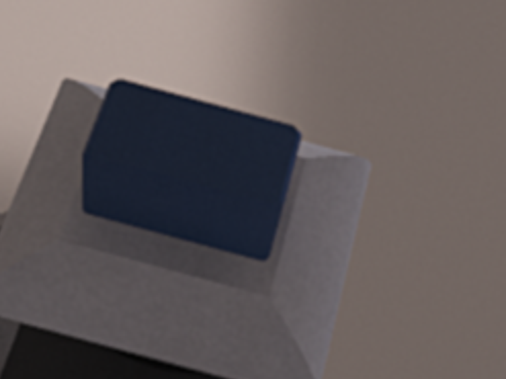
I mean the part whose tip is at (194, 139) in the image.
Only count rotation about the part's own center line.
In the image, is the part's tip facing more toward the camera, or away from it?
Toward

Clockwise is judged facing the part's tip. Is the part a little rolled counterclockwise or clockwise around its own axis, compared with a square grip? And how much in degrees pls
Clockwise, 11.1 degrees

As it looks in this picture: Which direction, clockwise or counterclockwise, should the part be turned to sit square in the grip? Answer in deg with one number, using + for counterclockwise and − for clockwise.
11.1

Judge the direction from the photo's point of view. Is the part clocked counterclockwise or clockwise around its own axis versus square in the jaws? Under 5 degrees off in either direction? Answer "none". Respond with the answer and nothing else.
Clockwise
